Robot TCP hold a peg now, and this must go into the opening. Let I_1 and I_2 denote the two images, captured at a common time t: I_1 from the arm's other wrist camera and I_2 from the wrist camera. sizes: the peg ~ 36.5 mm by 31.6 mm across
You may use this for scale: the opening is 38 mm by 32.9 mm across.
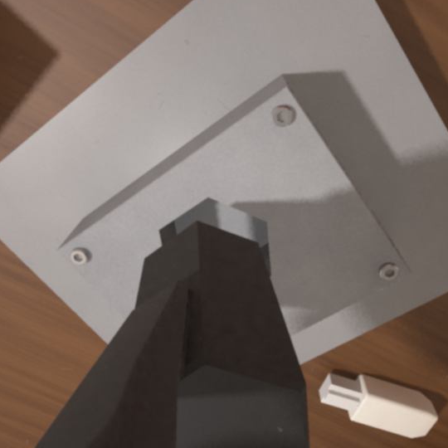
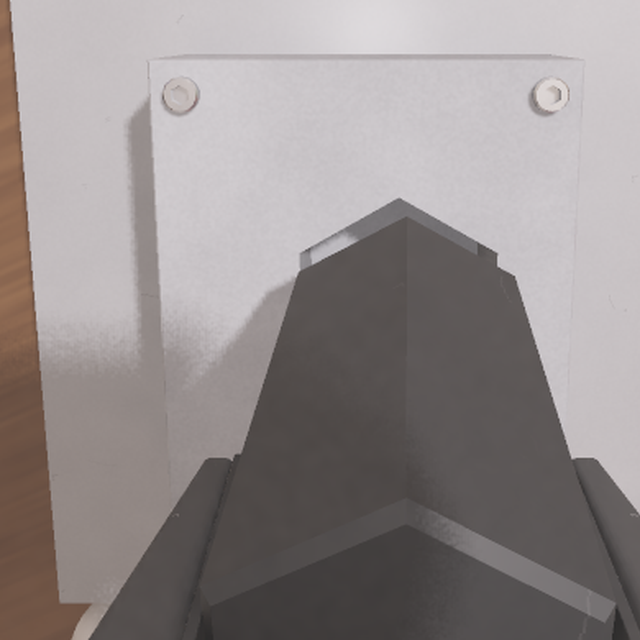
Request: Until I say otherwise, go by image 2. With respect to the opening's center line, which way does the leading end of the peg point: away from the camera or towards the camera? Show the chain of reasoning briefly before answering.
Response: Leading end at (405, 324)
30 mm back along its center line: (404, 472)
If it were straight, that would be at (418, 439)
The difference has a component of 32.7 px away from the camera
At about 8.33 px/mm, that's 32.7 / 8.33 = 3.9 mm
Its back end leans asin(3.9 / 30) = 7° that way, so its leading end points towards the camera
Answer: Towards
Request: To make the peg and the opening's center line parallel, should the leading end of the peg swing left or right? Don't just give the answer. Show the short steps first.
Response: Leading end at (405, 324)
30 mm back along its center line: (404, 472)
If it were straight, that would be at (418, 439)
The difference has a component of 16.8 px left
At about 9.12 px/mm, that's 16.8 / 9.12 = 1.8 mm
Its back end leans asin(1.8 / 30) = 3° that way, so its leading end points right
Answer: Left
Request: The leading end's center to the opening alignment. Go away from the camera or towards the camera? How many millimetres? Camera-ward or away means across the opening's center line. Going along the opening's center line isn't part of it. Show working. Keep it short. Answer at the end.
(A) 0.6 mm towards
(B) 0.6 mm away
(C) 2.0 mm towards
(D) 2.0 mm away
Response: Image 2: leading end at (405, 324), opening at (398, 307)
Image 1: leading end at (205, 276), opening at (215, 253)
Let g be the gap along the axis, d the offset away from image 2's camera, and s the offset to the right in image 2
s ≈ 0.8 mm
In image 2 it looks 2.7 mm out along the axis: 0.38 g + 0.92 d - 0.01 s = 2.7
In image 1 it looks 7.0 mm out along the axis: 0.51 g - 0.66 d - 0.55 s = 7.0
Solving: g = 12.0 mm, d = -2.0 mm
Answer: D
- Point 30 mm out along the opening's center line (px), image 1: (206, 316)
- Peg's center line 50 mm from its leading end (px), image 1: (216, 425)
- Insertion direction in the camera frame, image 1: [0.06, -0.40, 0.92]
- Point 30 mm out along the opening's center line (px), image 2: (407, 400)
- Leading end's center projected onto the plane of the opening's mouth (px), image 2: (401, 295)
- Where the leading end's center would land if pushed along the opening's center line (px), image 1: (209, 255)
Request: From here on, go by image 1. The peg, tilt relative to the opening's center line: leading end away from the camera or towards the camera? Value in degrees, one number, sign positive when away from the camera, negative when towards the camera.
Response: 4
